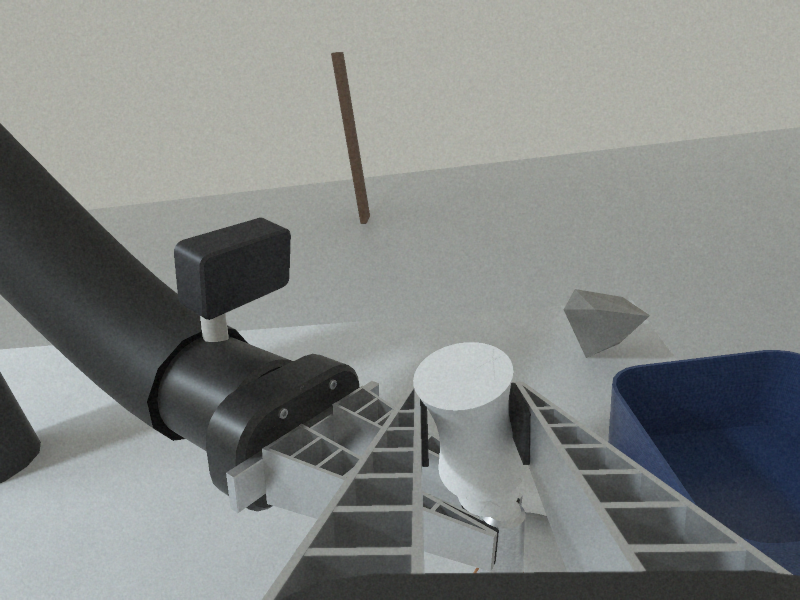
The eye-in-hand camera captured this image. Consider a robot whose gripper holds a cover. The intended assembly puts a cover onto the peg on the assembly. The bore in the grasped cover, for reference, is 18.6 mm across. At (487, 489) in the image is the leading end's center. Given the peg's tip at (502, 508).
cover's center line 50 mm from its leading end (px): (465, 389)
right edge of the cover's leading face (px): (519, 489)
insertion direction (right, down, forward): [0.04, 0.95, 0.30]
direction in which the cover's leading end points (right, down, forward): [0.23, 0.83, 0.51]
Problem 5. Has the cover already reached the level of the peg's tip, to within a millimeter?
no
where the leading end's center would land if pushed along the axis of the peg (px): (487, 522)
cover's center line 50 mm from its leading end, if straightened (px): (489, 364)
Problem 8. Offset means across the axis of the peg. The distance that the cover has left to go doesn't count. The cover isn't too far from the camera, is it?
No, it isn't.
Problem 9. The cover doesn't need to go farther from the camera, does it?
Yes, it does.
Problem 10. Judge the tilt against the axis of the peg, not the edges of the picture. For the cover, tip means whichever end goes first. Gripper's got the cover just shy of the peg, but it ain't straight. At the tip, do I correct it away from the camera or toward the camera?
Toward
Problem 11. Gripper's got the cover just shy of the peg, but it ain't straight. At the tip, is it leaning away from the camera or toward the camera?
Away
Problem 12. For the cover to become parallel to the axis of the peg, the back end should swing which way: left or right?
right
